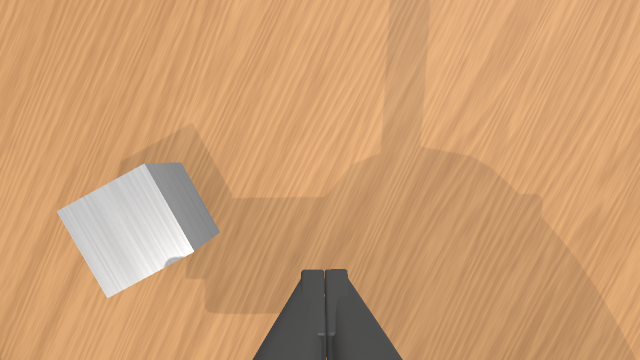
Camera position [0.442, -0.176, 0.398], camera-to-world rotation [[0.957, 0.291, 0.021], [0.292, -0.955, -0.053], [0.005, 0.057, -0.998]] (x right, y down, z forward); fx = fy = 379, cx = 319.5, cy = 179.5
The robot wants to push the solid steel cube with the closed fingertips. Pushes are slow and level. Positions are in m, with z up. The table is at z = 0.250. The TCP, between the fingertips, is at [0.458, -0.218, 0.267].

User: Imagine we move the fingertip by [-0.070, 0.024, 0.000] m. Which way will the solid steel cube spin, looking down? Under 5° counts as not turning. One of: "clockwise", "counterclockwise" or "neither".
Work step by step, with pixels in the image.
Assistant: The push goes from [324, 287] to [152, 163].
In the image, it goes mostly left.
The center of mass is at [148, 223].
The push's line passes above the center of mass.
Pushing left, above the center of mass, turns it counterclockwise.
Answer: counterclockwise
